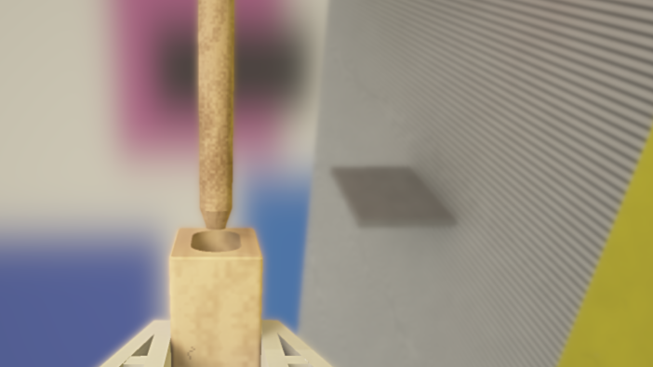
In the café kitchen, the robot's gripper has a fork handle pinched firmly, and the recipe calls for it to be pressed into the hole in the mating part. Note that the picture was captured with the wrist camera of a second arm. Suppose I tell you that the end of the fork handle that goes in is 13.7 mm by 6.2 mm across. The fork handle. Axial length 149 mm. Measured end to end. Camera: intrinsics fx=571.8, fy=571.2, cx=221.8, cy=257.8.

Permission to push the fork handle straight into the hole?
Yes. It's lined up and straight, so push it straight in.
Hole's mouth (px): [216, 240]
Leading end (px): [215, 225]
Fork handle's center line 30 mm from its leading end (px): [216, 57]
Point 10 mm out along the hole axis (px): [215, 187]
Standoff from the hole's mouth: 2.8 mm
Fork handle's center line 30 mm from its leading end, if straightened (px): [215, 57]
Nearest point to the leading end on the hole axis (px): [216, 226]
